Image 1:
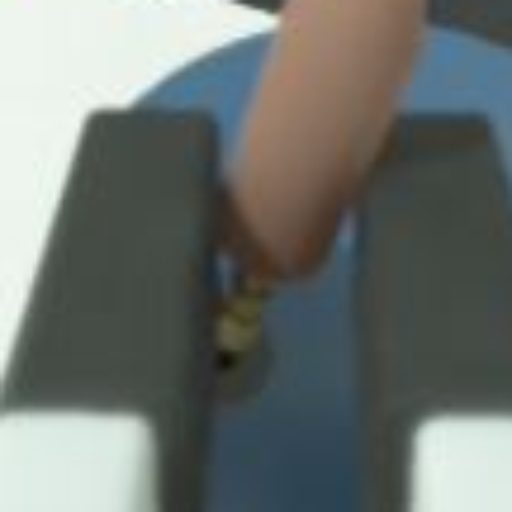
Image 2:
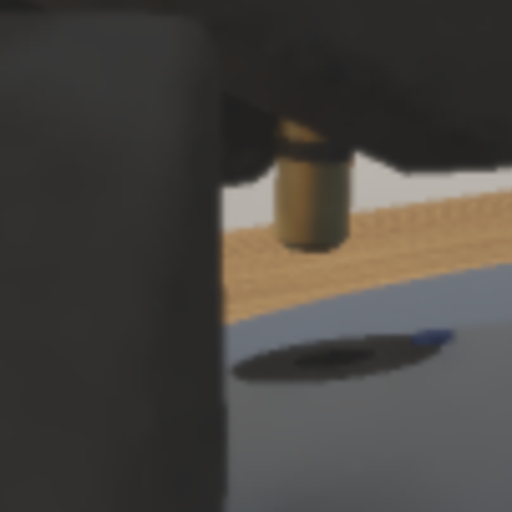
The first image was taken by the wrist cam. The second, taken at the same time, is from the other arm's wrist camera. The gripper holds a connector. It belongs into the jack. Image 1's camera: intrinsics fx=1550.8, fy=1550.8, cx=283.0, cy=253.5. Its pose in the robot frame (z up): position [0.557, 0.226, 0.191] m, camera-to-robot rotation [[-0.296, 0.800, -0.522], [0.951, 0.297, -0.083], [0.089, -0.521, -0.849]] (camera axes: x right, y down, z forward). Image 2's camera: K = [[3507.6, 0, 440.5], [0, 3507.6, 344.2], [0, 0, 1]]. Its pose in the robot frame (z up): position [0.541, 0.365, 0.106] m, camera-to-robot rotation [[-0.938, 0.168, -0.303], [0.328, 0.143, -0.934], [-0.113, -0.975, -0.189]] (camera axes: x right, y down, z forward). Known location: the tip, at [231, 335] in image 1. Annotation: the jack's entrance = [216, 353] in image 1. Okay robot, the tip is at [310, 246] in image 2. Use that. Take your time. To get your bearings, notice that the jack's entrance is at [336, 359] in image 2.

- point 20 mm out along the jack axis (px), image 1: [231, 225]
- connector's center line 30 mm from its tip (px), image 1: [330, 85]
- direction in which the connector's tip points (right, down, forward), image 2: [-0.06, 0.97, 0.25]
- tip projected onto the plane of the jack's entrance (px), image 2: [325, 366]
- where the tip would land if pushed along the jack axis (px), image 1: [227, 366]
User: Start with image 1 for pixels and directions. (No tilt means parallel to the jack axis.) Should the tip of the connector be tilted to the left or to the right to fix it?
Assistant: The tip should be tilted to the right.
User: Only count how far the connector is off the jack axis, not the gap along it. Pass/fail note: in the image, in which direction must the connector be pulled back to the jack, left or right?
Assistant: Left
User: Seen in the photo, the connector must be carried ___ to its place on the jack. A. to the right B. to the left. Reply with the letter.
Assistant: B
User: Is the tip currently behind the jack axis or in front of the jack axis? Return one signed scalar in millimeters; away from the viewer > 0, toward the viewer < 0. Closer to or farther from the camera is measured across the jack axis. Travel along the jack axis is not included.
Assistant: -1.2
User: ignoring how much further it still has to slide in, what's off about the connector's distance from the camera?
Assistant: it's too close
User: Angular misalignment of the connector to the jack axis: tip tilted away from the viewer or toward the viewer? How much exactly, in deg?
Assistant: toward, 7 degrees
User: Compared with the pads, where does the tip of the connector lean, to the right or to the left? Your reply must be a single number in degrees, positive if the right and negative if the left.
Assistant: -14
